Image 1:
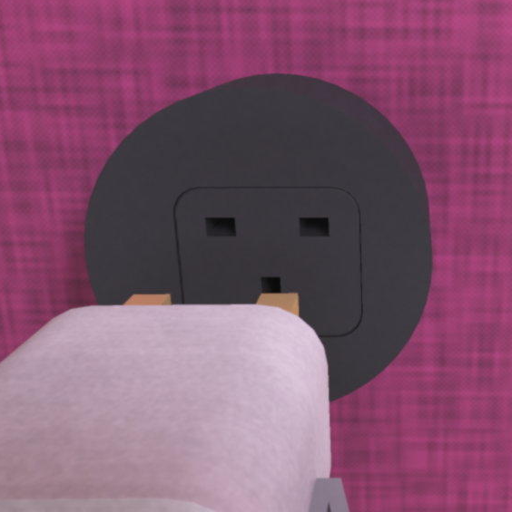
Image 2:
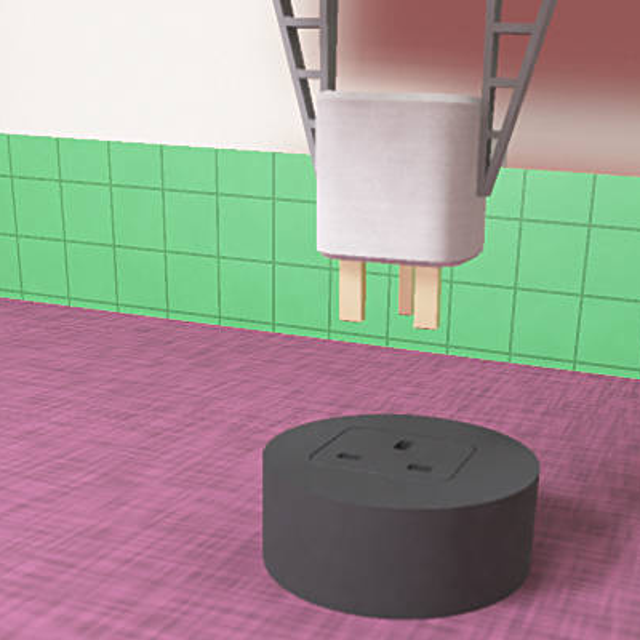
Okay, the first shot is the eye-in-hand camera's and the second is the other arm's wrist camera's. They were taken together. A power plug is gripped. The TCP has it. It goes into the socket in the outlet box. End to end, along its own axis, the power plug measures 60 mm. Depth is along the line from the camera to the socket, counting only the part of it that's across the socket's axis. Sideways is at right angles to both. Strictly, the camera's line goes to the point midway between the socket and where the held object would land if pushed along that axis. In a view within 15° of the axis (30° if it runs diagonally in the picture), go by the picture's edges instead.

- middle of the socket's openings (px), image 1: x=269, y=264
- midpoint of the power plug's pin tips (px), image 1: x=221, y=352
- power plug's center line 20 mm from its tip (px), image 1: x=184, y=419
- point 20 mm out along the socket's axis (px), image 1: x=249, y=301
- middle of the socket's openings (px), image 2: x=395, y=452
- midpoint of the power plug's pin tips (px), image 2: x=400, y=318
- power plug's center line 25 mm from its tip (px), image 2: x=402, y=229
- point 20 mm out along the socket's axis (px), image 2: x=398, y=388
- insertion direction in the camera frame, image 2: [-0.06, 0.95, 0.32]
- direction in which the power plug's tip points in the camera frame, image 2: [-0.03, 0.94, 0.33]
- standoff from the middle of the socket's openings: 41.1 mm
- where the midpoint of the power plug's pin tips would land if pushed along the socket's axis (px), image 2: x=394, y=452
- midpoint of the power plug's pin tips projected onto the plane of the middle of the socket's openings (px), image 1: x=270, y=264
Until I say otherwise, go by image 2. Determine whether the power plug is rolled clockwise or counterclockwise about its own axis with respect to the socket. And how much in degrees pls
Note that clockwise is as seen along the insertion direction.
0°
